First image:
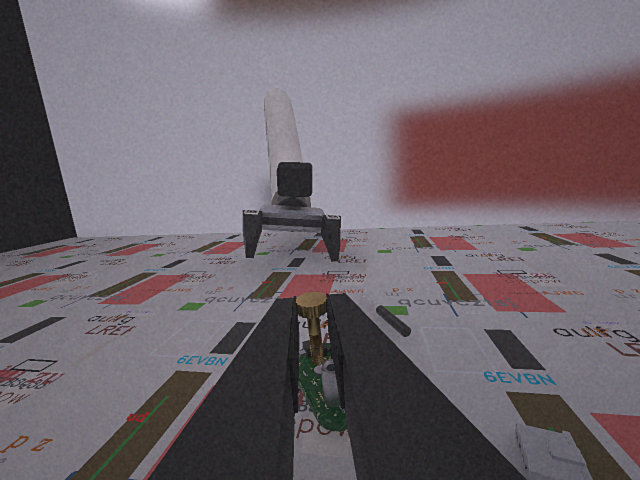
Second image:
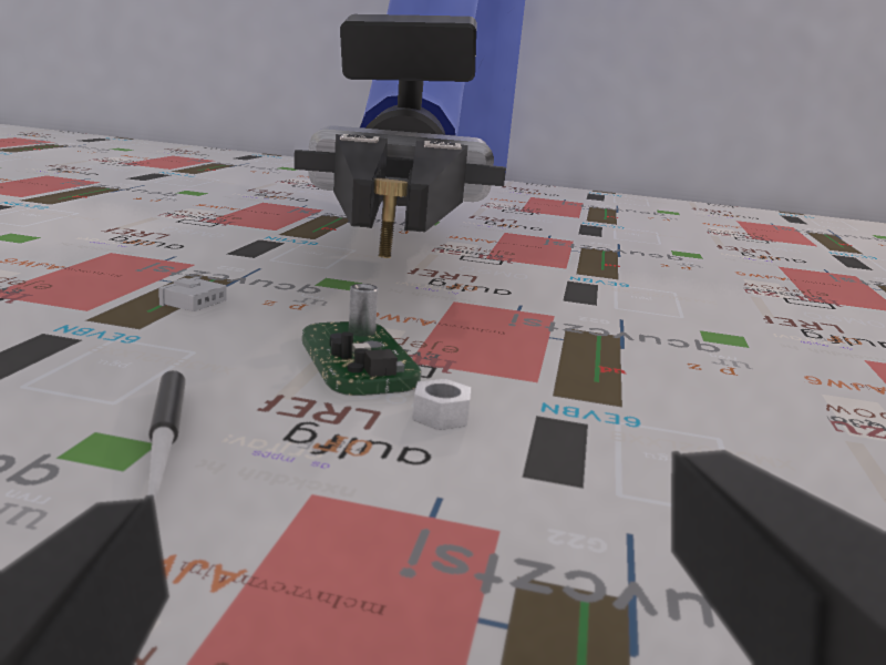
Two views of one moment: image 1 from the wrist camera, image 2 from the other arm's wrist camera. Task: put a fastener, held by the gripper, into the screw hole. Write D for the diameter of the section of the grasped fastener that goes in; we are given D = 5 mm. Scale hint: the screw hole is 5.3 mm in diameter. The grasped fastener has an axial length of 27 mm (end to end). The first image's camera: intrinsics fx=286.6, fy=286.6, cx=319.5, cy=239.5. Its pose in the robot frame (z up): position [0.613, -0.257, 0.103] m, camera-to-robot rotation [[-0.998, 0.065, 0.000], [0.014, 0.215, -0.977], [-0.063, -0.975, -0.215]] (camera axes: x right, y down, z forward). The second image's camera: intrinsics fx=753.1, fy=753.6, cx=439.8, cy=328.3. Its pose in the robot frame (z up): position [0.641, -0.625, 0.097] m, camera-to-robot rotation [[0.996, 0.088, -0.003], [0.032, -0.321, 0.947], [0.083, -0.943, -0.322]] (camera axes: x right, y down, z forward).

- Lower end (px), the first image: (317, 360)
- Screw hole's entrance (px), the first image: (332, 365)
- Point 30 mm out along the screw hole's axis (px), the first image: (328, 301)
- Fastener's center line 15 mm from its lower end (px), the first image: (314, 327)
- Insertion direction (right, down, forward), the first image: [0.06, 0.97, 0.22]
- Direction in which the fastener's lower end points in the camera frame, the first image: [0.09, 0.96, 0.28]
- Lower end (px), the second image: (384, 256)
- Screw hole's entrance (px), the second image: (364, 287)
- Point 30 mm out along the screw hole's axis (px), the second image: (368, 203)
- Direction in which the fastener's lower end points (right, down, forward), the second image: [-0.11, 0.96, 0.26]
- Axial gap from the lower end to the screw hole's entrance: 9.4 mm
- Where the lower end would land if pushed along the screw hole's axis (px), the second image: (383, 281)
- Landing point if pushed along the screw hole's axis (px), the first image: (319, 381)
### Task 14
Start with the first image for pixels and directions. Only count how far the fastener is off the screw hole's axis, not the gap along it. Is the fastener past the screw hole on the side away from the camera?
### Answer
No
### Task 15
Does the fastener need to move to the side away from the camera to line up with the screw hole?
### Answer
Yes
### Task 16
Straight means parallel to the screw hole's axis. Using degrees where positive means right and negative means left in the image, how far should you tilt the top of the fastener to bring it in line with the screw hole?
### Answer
2°
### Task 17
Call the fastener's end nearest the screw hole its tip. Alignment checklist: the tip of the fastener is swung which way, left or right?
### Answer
right
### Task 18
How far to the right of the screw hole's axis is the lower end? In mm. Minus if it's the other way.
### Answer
-5.9
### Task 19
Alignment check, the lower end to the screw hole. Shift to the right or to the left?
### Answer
Right
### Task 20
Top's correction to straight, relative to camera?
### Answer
4° away from the camera.
